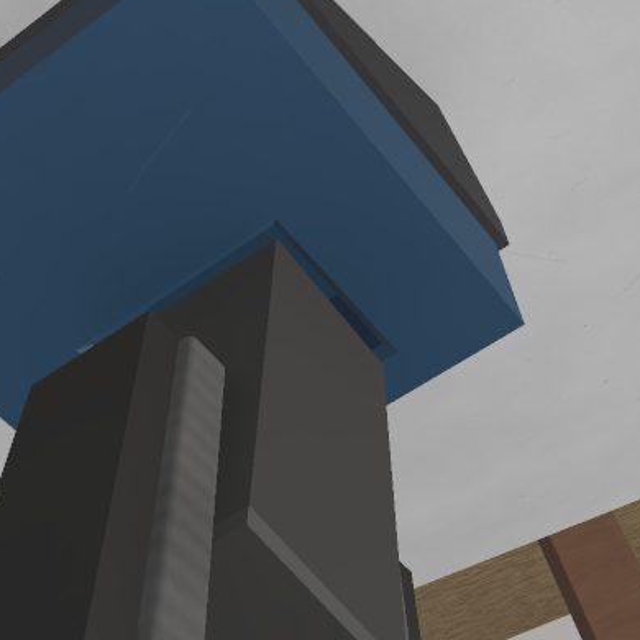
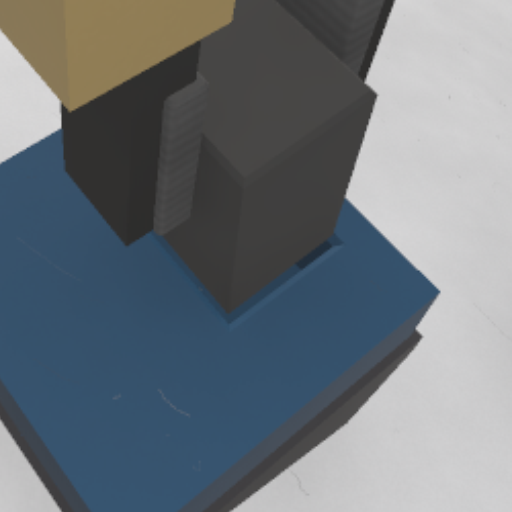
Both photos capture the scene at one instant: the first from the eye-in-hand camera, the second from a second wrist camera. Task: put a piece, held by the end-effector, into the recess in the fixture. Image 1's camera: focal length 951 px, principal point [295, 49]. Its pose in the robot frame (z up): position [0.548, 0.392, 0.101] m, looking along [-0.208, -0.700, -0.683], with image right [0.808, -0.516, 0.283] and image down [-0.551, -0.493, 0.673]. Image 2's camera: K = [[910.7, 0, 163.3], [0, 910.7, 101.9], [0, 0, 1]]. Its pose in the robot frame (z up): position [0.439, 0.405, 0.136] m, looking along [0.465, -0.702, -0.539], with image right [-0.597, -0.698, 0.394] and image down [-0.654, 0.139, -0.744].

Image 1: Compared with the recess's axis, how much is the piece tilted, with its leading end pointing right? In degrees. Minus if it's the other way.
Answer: 3
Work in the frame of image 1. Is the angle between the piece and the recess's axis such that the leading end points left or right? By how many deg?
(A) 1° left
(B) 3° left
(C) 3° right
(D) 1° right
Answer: C
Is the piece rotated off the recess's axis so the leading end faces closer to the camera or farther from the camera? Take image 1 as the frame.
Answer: farther
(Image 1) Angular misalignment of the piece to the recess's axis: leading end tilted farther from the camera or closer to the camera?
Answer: farther
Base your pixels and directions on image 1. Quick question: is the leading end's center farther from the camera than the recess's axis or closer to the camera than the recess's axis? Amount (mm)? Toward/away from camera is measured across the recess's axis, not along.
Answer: closer, 0.2 mm
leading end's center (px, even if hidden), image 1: [239, 355]
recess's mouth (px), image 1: [237, 351]
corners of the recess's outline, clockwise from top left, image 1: [90, 351], [273, 231], [383, 350], [206, 457]
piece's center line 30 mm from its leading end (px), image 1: [212, 543]
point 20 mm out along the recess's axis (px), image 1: [230, 472]
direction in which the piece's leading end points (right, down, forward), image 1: [0.03, -0.33, 0.94]
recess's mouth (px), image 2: [224, 216]
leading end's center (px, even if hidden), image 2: [224, 212]
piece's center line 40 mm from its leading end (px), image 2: [236, 78]
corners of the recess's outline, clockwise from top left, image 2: [118, 190], [220, 125], [334, 242], [229, 321]
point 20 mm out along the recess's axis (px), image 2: [238, 152]
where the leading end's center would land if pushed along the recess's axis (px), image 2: [223, 215]
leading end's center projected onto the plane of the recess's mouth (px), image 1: [239, 350]
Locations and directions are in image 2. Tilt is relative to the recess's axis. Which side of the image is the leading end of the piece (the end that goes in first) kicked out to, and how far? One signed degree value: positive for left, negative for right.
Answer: -3°
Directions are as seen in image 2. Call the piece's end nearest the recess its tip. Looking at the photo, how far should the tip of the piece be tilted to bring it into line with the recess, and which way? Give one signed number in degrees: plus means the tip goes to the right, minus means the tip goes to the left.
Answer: -3°
